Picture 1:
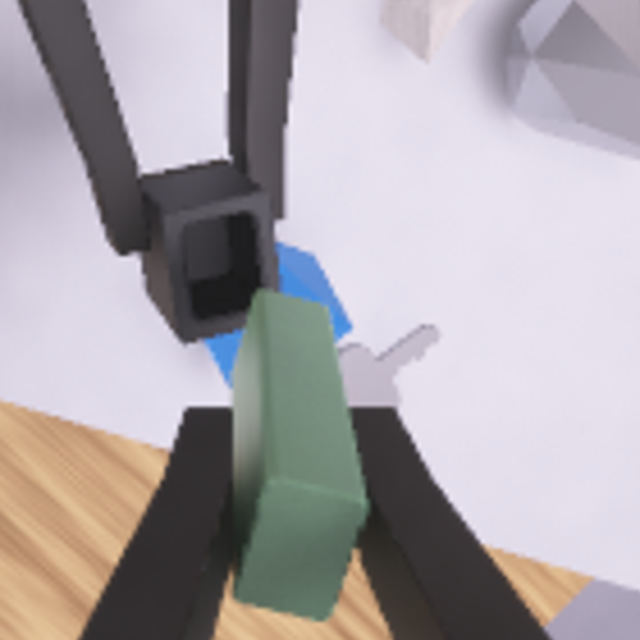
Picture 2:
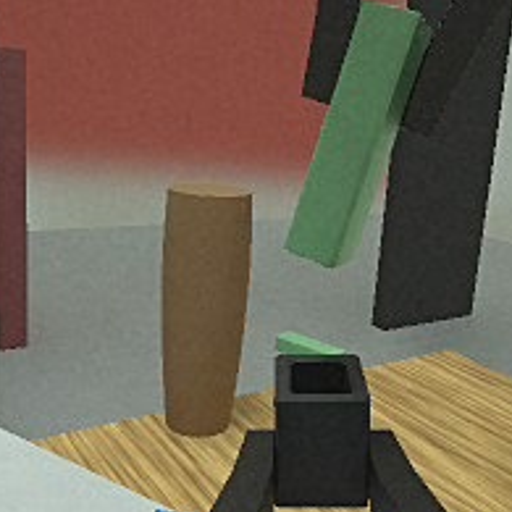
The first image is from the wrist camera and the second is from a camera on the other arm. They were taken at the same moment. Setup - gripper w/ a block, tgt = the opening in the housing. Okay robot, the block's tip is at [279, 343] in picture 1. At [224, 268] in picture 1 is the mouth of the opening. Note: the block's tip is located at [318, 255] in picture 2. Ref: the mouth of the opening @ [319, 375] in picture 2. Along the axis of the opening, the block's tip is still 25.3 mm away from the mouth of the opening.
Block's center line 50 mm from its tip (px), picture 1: [299, 549]
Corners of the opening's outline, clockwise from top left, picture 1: [182, 228], [254, 212], [266, 306], [195, 323]
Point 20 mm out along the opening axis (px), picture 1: [263, 309]
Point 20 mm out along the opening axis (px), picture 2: [320, 284]
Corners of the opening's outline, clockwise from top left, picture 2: [289, 359], [345, 359], [353, 392], [290, 392]
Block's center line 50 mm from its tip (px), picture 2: [398, 17]
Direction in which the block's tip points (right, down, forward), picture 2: [-0.30, 0.93, 0.20]
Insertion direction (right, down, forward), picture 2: [0.00, 0.97, 0.23]
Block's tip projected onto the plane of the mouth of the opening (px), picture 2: [317, 368]
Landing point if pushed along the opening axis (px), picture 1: [229, 287]
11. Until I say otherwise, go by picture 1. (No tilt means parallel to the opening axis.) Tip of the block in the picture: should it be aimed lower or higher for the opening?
lower
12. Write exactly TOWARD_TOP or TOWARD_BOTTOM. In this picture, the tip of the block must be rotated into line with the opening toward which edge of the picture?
TOWARD_BOTTOM
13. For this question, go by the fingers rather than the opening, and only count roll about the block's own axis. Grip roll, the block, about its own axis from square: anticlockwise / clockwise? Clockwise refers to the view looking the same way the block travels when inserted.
Clockwise
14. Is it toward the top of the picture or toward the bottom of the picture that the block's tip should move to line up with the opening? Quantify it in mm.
Up, 4 mm
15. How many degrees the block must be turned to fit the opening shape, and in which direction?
22° counterclockwise
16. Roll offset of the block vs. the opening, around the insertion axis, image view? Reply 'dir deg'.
cw 22
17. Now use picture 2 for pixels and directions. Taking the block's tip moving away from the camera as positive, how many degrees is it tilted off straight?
-2°
